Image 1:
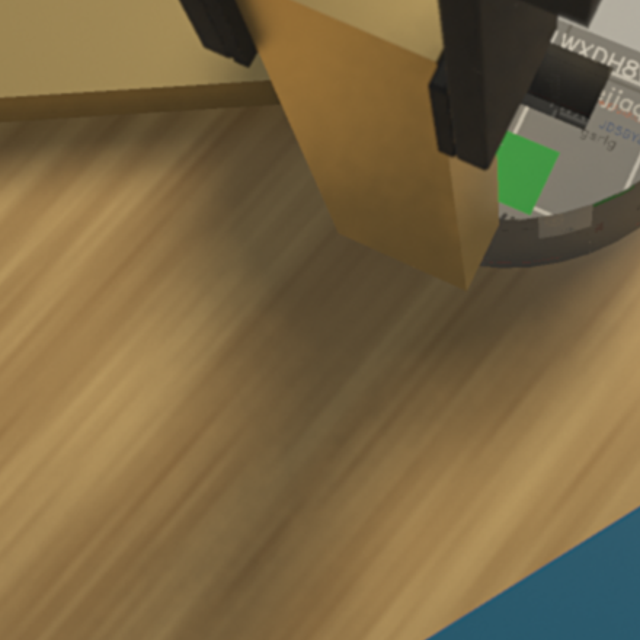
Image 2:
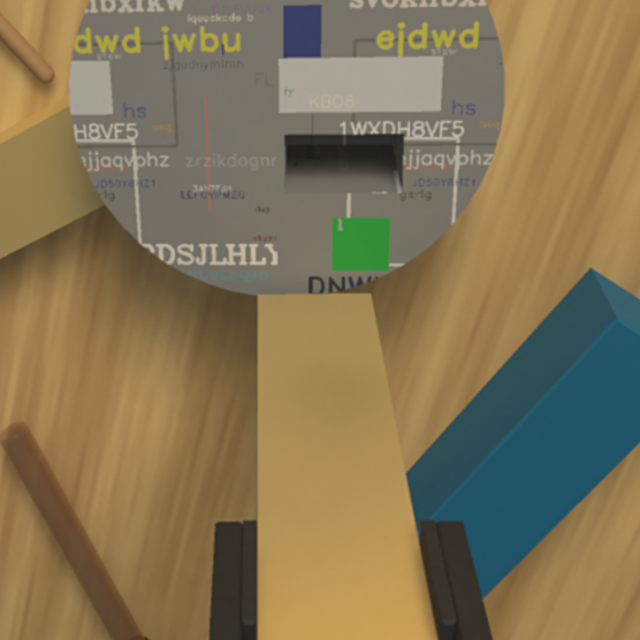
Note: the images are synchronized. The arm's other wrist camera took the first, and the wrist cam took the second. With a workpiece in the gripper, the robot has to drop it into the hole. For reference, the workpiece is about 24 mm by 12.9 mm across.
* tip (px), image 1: (418, 228)
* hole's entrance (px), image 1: (536, 73)
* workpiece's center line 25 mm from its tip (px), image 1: (408, 184)
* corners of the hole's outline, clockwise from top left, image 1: (490, 17), (614, 67), (584, 130), (459, 78)
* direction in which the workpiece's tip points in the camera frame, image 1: [0.02, 0.33, 0.94]
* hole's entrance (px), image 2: (343, 164)
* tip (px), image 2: (314, 320)
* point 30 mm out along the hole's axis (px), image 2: (349, 223)
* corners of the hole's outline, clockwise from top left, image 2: (284, 134), (404, 133), (402, 193), (284, 193)
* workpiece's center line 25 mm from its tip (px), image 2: (319, 382)
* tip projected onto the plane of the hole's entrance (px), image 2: (314, 314)
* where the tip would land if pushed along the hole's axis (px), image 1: (420, 233)
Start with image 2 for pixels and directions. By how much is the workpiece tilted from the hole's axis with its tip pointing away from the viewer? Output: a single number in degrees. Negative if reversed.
-1
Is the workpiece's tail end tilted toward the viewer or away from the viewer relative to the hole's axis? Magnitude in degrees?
away, 1°
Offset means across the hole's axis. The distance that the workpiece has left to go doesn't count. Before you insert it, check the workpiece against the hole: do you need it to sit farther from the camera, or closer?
Closer
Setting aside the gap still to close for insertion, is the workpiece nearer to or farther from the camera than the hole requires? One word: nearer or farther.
farther
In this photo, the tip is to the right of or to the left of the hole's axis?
left
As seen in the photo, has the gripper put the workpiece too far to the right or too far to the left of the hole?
It has put it too far to the left.
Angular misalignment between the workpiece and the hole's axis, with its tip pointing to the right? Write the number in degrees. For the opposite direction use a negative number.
-2
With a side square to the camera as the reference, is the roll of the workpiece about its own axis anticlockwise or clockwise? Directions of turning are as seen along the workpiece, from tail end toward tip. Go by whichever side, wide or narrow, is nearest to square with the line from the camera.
clockwise
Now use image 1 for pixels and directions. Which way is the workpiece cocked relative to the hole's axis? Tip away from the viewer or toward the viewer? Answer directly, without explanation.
away
